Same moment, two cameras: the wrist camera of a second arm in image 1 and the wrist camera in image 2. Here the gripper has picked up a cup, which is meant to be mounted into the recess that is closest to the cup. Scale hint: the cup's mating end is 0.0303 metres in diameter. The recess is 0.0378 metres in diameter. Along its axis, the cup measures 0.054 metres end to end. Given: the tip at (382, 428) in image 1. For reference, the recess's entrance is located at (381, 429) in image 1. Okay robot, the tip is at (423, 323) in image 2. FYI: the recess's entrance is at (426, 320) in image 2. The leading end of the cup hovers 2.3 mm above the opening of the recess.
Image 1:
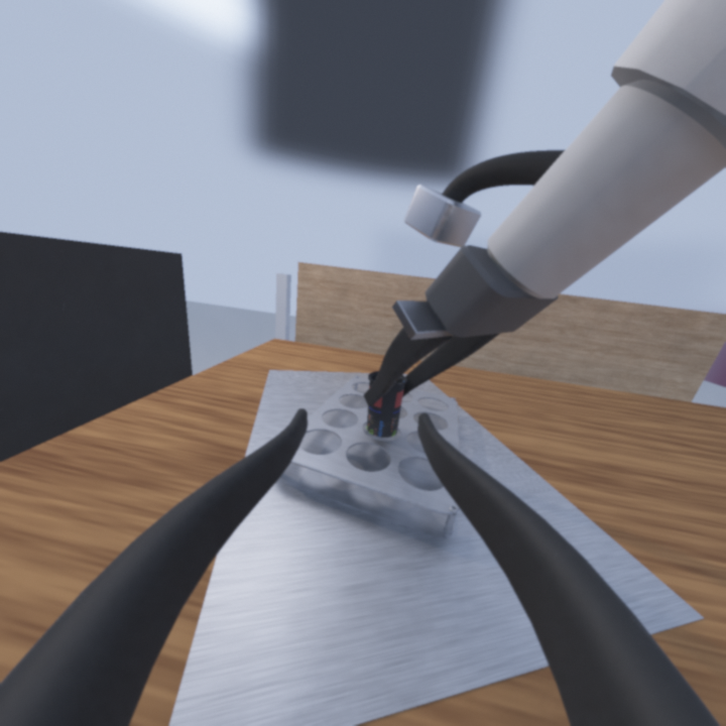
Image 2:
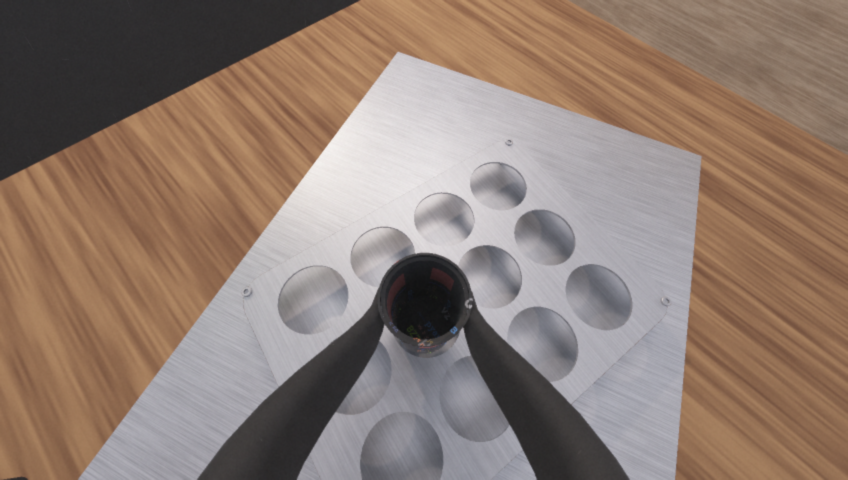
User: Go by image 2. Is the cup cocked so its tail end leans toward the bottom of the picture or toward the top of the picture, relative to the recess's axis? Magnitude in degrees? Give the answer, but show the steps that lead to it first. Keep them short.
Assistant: Tip at (423, 323)
50 mm back along its center line: (424, 298)
If it were straight, that would be at (428, 303)
The difference has a component of 5.3 px toward the top of the picture
At about 2.63 px/mm, that's 5.3 / 2.63 = 2.0 mm
Its tail end leans asin(2.0 / 50) = 2° that way, so its tip points toward the bottom of the picture
So: up, 2 degrees
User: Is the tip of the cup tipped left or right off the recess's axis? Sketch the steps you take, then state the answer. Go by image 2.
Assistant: Tip at (423, 323)
50 mm back along its center line: (424, 298)
If it were straight, that would be at (428, 303)
The difference has a component of 3.9 px left
At about 2.62 px/mm, that's 3.9 / 2.62 = 1.5 mm
Its tail end leans asin(1.5 / 50) = 2° that way, so its tip points right
So: right
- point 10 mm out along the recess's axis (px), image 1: (382, 420)
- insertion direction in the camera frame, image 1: [-0.12, 0.94, 0.31]
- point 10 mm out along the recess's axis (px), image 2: (427, 317)
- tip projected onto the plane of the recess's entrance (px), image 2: (423, 323)
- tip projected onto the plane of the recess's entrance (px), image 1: (381, 430)
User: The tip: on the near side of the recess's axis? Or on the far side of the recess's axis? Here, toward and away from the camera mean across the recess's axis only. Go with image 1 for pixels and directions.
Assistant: near side
